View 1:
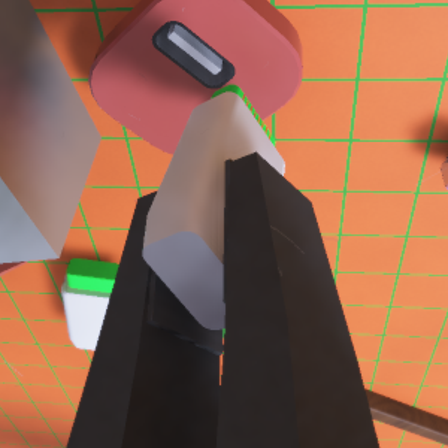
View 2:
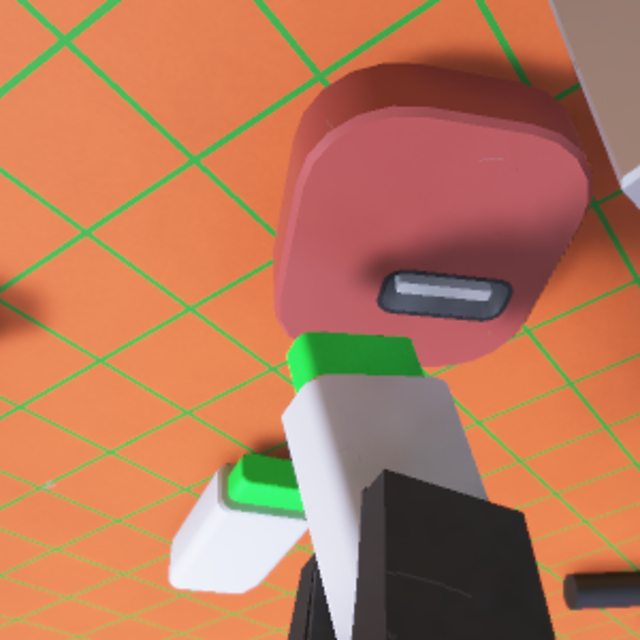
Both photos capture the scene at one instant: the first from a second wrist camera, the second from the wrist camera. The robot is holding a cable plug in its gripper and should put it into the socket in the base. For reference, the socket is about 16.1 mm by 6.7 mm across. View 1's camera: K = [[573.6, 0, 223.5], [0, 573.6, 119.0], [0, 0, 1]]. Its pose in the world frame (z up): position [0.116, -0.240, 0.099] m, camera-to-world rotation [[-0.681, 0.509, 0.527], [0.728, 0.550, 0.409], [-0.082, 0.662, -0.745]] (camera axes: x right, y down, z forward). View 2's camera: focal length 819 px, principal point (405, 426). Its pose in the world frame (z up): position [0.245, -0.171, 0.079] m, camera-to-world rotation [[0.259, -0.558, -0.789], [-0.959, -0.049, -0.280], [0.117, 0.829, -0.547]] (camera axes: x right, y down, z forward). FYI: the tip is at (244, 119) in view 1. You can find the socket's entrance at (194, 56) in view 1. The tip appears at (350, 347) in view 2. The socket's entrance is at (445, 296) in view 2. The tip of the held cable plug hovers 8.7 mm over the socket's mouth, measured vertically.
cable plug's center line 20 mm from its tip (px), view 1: (227, 181)
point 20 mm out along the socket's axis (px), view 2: (470, 425)
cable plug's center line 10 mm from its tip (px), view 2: (372, 419)
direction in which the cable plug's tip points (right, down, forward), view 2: [-0.28, -0.87, 0.41]
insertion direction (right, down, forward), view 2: [-0.12, -0.83, 0.55]
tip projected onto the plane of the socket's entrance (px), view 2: (344, 293)
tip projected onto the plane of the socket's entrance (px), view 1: (246, 91)

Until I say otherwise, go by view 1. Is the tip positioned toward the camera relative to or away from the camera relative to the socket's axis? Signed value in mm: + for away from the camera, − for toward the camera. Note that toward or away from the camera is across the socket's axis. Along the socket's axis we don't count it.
7

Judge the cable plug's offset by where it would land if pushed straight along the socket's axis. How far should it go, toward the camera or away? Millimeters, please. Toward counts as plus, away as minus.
+7 mm

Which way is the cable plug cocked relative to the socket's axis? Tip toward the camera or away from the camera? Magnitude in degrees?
11 degrees away

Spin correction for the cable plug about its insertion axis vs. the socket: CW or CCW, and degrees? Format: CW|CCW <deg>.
CCW 12

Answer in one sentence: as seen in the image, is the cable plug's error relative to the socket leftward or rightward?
Its error is rightward.
